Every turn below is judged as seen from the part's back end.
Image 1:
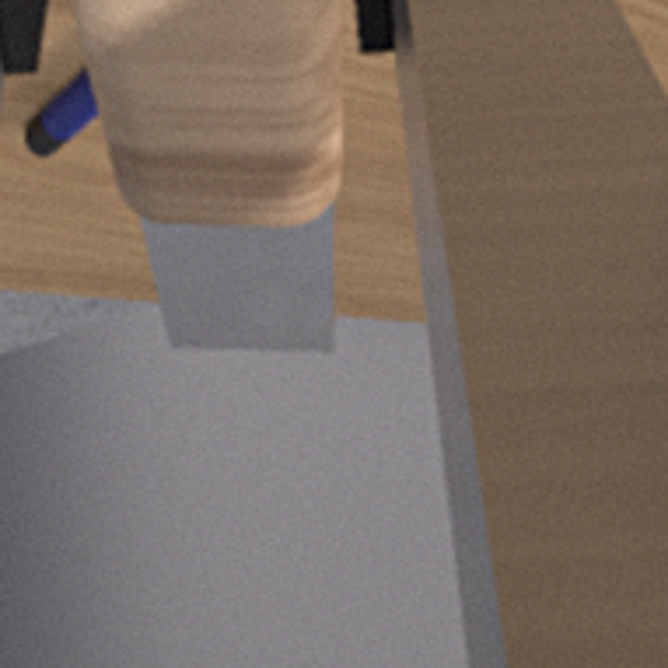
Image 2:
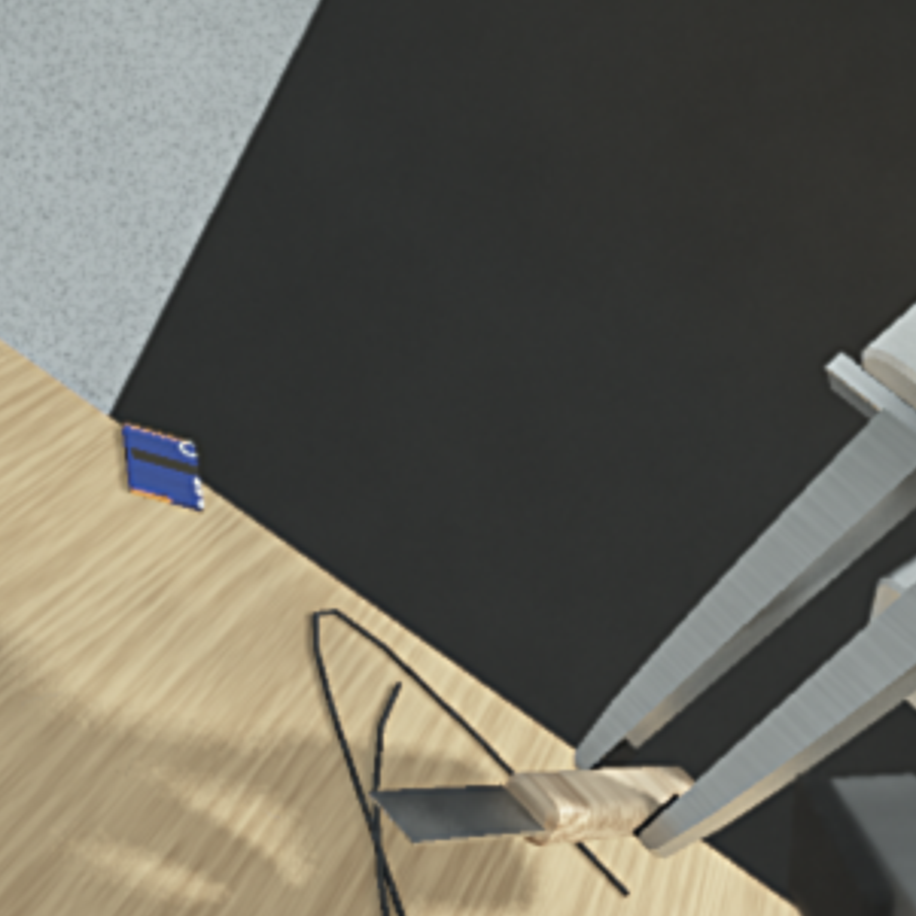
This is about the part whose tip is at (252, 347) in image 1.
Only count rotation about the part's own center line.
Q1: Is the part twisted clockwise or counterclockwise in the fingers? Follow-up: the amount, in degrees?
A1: clockwise, 5 deg
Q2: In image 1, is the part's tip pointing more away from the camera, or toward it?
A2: away
